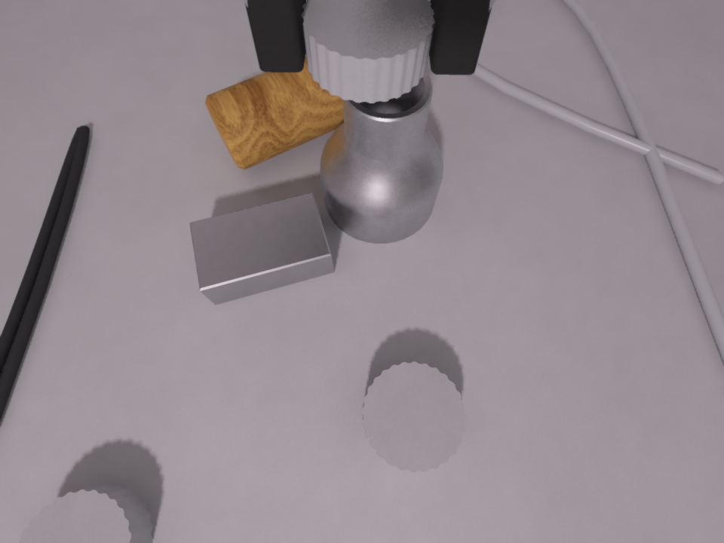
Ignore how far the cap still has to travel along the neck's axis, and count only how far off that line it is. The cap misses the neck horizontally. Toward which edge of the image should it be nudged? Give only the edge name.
right
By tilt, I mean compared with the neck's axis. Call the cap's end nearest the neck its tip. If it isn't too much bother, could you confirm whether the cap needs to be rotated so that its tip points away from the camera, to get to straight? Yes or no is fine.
Yes
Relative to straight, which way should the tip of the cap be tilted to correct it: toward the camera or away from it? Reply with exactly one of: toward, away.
away
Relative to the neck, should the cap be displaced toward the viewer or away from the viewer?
Away from the viewer
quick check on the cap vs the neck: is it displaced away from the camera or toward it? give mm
toward the camera, 1 mm
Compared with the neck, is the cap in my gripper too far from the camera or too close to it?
It's too close to the camera.
